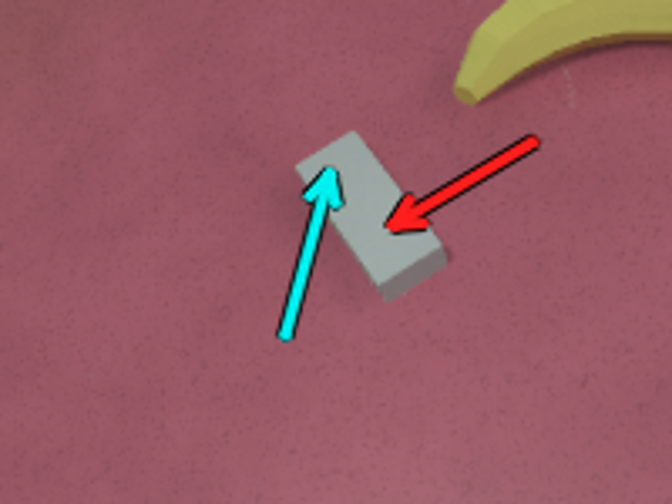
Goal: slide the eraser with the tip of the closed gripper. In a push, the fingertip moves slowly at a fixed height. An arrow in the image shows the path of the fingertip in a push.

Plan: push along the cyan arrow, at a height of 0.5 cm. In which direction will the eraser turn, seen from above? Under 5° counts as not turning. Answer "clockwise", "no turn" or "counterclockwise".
clockwise
